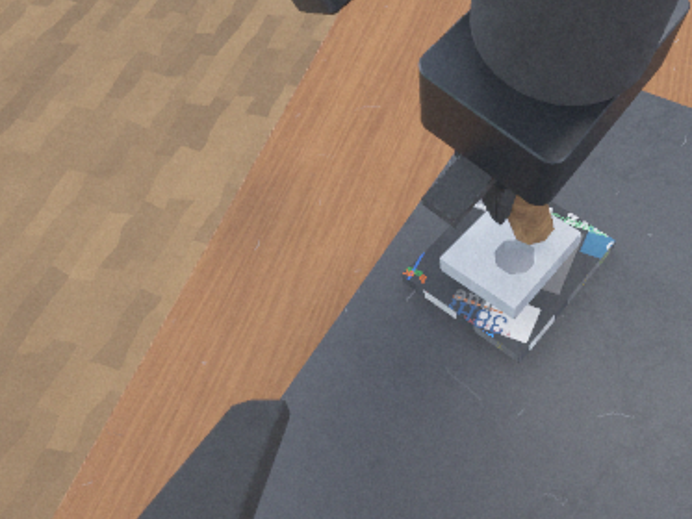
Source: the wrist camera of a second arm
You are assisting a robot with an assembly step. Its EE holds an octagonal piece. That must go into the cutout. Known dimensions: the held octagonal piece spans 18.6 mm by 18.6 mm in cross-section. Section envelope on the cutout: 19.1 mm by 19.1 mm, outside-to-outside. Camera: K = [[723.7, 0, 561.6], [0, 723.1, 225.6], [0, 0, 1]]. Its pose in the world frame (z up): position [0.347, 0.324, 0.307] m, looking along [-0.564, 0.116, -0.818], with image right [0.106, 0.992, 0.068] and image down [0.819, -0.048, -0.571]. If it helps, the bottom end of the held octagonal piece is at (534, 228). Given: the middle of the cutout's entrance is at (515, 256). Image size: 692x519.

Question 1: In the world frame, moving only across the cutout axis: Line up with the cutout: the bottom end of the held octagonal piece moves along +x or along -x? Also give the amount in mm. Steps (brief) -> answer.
Move right ≈ -8.3 mm, along [0.11, 0.99, 0.00]
Move farther from the camera ≈ -9.0 mm, along [-0.99, 0.11, 0.00]
x: -8.3 × 0.11 + -9.0 × -0.99 = 8.0 mm
=> 8.0 mm +x
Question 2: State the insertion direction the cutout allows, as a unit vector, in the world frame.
[0.00, 0.00, -1.00]
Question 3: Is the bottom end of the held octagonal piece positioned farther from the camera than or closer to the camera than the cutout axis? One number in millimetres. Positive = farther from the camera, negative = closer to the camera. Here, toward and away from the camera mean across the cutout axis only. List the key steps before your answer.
Tip at (534, 228), cutout at (515, 256)
Gap along the axis ≈ 11.1 mm
Pushed straight in, it lands at (533, 241)
Its miss has a component of 15.8 px farther from the camera
Scale that way ≈ 1.76 px/mm
Offset = 15.8 / 1.76 = 9.0 mm
=> +9.0
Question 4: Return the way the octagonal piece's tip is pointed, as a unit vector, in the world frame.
[0.05, 0.26, -0.96]
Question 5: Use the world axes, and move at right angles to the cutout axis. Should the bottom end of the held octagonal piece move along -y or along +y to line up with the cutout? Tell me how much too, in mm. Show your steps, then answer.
Move right ≈ -8.3 mm, along [0.11, 0.99, 0.00]
Move farther from the camera ≈ -9.0 mm, along [-0.99, 0.11, 0.00]
y: -8.3 × 0.99 + -9.0 × 0.11 = -9.2 mm
=> 9.2 mm -y
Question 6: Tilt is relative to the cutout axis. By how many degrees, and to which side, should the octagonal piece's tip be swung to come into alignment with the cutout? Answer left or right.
15 degrees, left
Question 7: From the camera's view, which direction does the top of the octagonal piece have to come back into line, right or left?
Right
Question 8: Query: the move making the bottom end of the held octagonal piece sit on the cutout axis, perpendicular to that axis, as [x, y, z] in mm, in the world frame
[8.0, -9.3, 0.0]
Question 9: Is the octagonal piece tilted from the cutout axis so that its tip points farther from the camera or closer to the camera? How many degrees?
1° closer
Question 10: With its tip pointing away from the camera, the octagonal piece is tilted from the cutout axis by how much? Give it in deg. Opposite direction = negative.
-1
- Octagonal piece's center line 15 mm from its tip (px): (526, 209)
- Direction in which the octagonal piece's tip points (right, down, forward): [0.20, 0.58, 0.79]
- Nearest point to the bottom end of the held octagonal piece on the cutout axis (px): (515, 243)
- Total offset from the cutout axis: 12.2 mm
